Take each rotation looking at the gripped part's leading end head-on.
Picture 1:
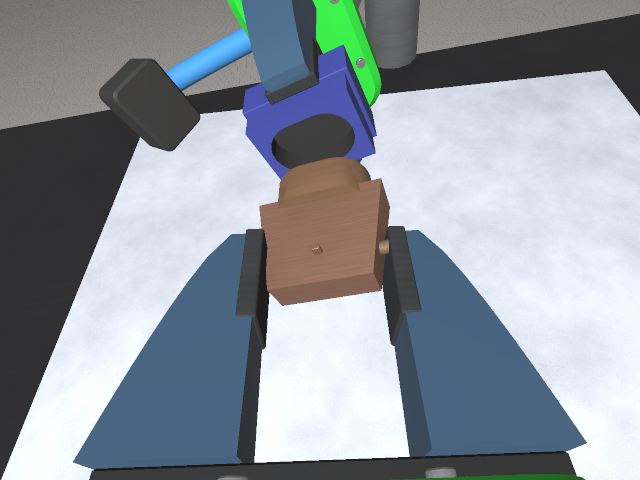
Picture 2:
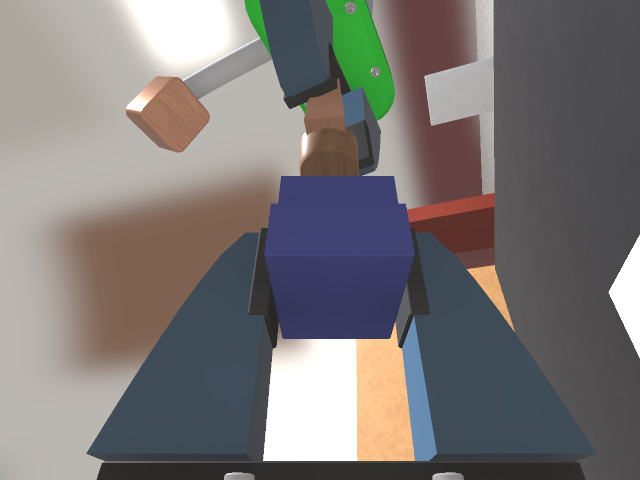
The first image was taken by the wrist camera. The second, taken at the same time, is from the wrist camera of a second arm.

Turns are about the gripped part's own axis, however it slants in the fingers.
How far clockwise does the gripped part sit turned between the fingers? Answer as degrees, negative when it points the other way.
19
